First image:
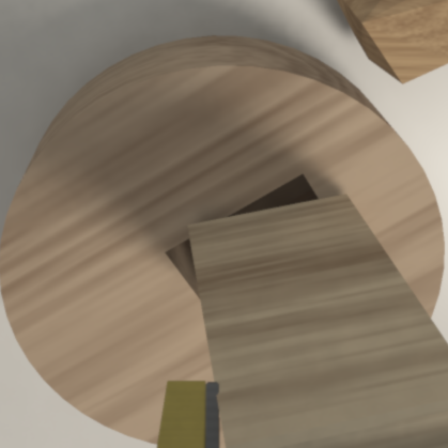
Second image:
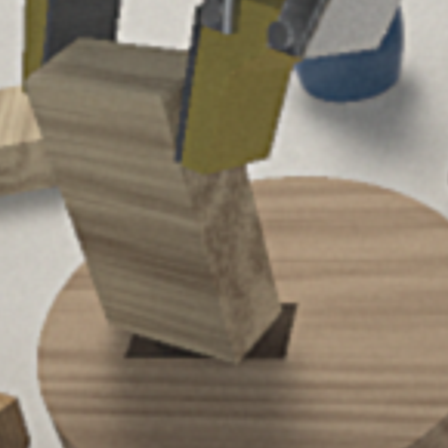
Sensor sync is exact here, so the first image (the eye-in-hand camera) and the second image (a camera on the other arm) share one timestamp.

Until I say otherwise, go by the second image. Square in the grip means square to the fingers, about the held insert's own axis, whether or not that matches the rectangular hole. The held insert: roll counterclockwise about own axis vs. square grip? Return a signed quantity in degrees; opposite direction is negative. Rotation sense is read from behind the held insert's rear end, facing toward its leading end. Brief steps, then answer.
Across its leading end, its midline runs from (173, 344) to (214, 299)
Square in the fingers, that would run from (169, 342) to (218, 301)
So it's rolled about 9° counterclockwise
Answer: 9
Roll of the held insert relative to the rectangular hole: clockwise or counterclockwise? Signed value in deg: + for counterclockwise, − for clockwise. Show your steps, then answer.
Across its leading end, its midline runs from (173, 344) to (214, 299)
Matched to the rectangular hole, that would run from (186, 345) to (202, 298)
So it's rolled about 23° clockwise
Answer: -23
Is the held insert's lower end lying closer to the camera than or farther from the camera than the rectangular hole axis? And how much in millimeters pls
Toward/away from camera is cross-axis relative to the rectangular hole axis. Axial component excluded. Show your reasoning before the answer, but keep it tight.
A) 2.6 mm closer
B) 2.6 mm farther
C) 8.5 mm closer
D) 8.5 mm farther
The second image: leading end at (194, 321), rectangular hole at (211, 329)
The first image: leading end at (271, 241), rectangular hole at (253, 243)
Let g be the gap along the axis, d the offset away from the second image's camera, and s the offset to the right in the second image
s ≈ -3.2 mm
In the second image it looks 2.7 mm out along the axis: 0.75 g + 0.66 d + 0.01 s = 2.7
In the first image it looks 4.1 mm across the axis (right is positive): 0.67 d - 0.74 s = 4.1
Solving: g = 1.4 mm, d = 2.6 mm
Answer: B
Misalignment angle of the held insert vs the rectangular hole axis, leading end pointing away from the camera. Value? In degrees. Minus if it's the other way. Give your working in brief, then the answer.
Leading end at (194, 321)
50 mm back along its center line: (135, 126)
If it were straight, that would be at (146, 130)
The difference has a component of 6.7 px farther from the camera
At about 2.68 px/mm, that's 6.7 / 2.68 = 2.5 mm
Its rear end leans asin(2.5 / 50) = 3° that way, so its leading end points closer to the camera
Answer: -3
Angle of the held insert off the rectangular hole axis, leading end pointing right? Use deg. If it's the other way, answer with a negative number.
2
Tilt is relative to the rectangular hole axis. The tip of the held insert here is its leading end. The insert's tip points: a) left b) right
b
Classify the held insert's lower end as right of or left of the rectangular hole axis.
left
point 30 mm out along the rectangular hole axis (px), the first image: (270, 325)
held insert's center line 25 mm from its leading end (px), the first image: (297, 307)
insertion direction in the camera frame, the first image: [-0.05, -0.37, 0.93]
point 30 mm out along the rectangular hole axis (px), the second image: (185, 220)
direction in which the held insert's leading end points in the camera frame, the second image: [0.13, 0.73, 0.67]
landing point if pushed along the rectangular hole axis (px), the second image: (195, 325)
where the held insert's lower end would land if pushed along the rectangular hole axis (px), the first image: (270, 239)
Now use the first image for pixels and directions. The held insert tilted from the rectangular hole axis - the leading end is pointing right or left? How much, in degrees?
4° left
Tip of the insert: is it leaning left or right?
Left.
